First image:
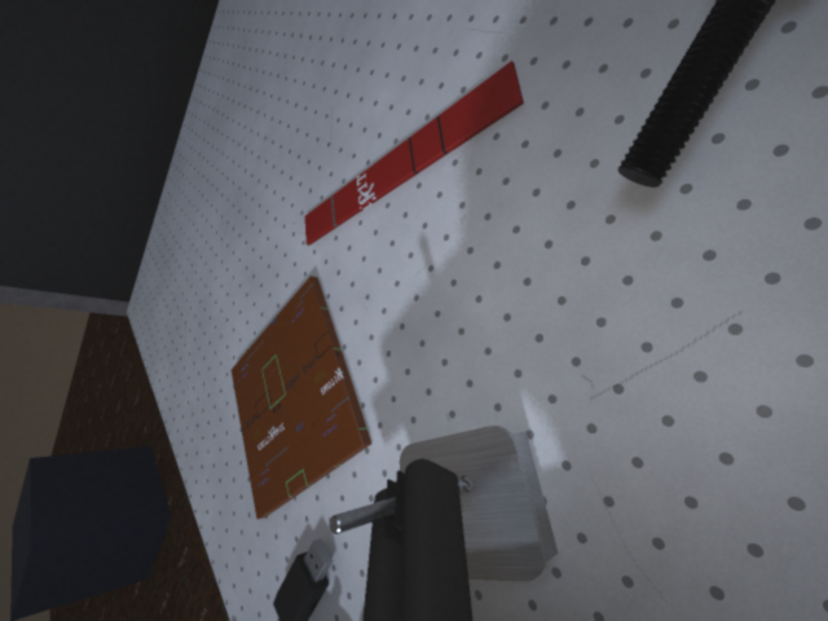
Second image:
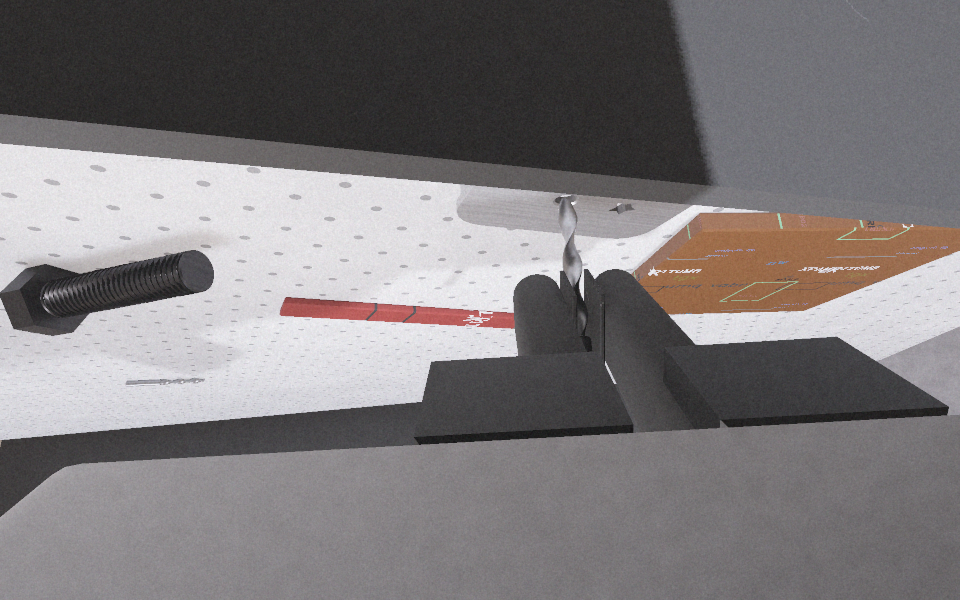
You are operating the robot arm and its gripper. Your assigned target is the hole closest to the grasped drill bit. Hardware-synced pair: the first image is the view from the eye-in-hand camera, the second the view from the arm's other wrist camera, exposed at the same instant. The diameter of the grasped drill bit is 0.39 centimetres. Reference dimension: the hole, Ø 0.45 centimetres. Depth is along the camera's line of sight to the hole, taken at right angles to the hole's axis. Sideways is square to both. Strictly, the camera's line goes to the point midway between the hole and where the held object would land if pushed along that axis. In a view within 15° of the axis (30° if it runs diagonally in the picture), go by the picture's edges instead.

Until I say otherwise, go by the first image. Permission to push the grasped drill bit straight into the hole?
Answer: Yes. It's lined up and straight, so guide it straight in.
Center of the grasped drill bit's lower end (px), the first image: (465, 483)
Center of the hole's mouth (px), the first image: (465, 483)
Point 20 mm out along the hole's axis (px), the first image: (424, 496)
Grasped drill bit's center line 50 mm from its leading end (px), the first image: (336, 524)
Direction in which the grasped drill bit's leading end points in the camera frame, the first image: [0.66, 0.12, 0.74]
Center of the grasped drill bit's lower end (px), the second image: (565, 202)
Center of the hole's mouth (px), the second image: (566, 200)
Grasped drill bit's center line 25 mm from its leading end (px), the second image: (578, 322)
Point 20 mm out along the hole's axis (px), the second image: (576, 296)
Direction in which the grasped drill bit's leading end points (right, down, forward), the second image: [-0.05, -0.96, 0.28]
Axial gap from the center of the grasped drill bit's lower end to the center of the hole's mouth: 0.2 mm
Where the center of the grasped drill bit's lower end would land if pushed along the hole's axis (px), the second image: (565, 201)
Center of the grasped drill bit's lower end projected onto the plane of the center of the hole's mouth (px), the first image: (465, 483)
